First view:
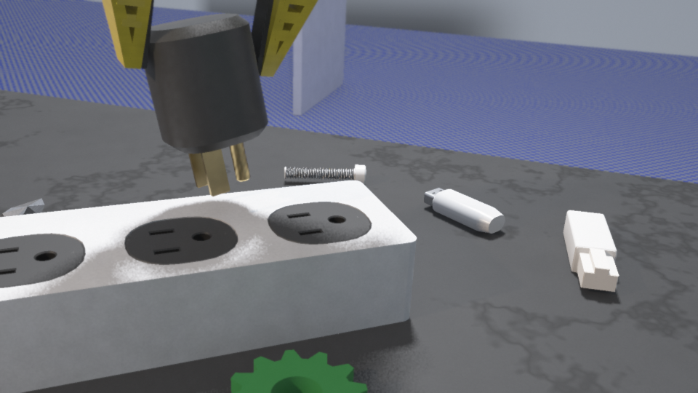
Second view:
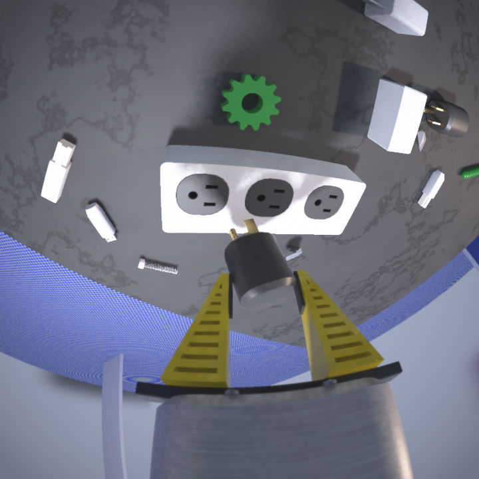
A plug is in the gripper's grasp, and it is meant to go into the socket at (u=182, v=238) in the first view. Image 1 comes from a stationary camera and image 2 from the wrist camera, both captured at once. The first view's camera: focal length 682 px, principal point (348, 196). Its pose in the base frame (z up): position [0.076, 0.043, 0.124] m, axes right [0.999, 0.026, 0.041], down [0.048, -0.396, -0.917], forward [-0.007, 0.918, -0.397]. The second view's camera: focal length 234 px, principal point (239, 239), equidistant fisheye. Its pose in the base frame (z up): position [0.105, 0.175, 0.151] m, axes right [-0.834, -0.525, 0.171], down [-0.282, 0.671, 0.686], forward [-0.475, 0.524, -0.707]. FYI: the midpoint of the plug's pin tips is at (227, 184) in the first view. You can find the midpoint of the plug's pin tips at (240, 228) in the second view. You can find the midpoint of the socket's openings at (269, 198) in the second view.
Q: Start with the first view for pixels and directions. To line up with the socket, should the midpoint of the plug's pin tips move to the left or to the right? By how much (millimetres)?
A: 14.8 mm left
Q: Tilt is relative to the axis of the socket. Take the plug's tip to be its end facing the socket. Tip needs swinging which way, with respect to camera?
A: Away from the camera.
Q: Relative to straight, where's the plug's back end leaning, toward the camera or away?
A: It's leaning away from the camera.
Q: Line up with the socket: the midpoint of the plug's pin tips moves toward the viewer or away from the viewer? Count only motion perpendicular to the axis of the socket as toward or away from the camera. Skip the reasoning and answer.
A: toward
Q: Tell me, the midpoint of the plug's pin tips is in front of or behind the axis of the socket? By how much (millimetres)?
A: 21.2 mm behind
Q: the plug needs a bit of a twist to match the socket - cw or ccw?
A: cw
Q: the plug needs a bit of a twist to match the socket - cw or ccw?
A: cw
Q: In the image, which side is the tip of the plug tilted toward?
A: Right
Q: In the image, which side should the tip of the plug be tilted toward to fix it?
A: Left
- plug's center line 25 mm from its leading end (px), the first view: (211, 111)
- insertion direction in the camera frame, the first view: [-0.04, 0.92, 0.40]
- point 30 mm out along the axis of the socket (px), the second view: (283, 228)
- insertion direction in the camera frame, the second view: [-0.17, -0.69, 0.71]
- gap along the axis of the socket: 8.2 mm
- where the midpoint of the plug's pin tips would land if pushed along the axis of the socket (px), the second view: (238, 220)
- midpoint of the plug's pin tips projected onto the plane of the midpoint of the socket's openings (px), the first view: (228, 207)
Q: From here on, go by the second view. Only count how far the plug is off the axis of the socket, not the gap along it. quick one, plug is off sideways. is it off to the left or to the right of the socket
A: to the left
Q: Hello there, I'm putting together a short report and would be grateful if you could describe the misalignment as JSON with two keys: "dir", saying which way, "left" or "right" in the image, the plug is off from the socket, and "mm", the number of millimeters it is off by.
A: {"dir": "left", "mm": 24.6}
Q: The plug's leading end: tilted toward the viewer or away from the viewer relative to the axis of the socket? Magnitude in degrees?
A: 10° toward
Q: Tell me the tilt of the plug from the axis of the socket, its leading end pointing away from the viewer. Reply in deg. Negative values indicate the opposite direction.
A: -10
